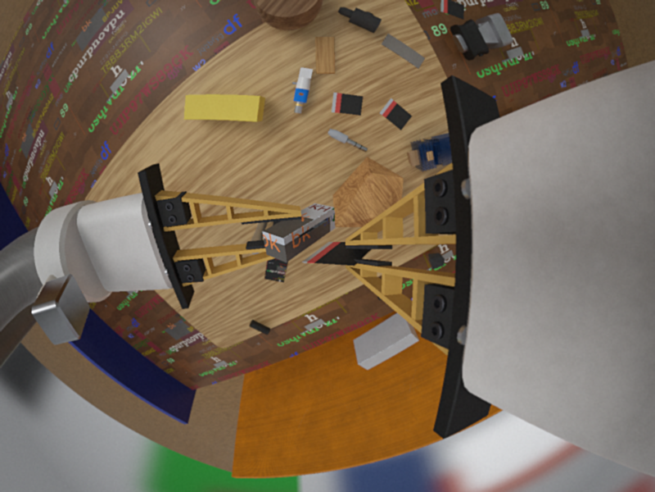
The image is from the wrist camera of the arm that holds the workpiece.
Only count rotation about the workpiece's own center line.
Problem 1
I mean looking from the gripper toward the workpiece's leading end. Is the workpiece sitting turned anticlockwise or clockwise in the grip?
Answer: anticlockwise
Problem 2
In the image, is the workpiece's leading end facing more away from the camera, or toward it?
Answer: away
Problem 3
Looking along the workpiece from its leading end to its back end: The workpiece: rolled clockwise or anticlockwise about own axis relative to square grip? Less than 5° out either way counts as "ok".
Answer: clockwise
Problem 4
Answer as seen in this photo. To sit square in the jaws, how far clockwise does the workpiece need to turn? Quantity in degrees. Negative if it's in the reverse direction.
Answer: +28
